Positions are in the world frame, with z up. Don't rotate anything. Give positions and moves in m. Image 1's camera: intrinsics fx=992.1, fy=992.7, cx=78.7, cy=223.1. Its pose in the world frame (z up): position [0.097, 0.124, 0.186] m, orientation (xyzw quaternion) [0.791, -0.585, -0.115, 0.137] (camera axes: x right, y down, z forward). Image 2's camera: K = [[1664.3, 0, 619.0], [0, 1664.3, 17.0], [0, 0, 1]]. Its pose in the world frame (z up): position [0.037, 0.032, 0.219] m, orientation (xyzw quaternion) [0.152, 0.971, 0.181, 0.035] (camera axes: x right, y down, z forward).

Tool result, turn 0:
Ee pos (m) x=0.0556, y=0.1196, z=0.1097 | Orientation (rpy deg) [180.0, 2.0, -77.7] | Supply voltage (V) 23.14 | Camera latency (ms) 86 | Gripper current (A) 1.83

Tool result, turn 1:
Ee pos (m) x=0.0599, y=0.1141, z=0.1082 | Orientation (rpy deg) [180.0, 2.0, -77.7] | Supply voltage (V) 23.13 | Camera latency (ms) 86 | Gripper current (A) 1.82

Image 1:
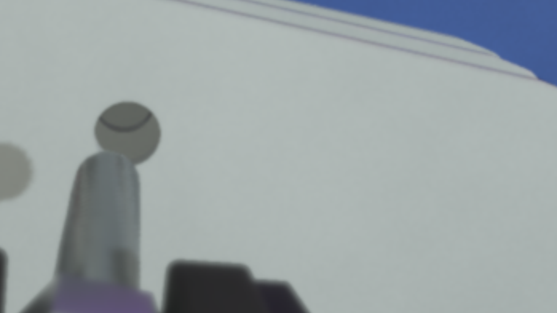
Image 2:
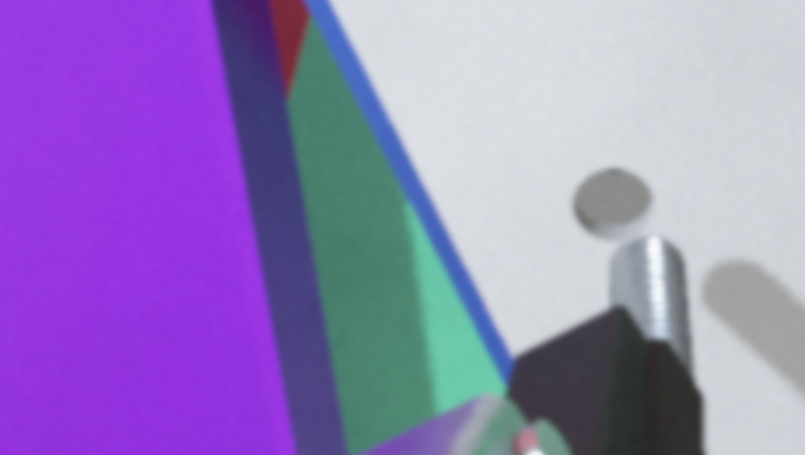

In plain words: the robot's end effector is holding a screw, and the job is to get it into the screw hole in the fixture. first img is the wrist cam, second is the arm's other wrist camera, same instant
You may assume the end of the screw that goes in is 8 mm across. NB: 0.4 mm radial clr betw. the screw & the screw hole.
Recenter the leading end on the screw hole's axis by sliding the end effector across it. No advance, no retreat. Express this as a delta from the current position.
x=0.0032, y=-0.0018, z=0.0000
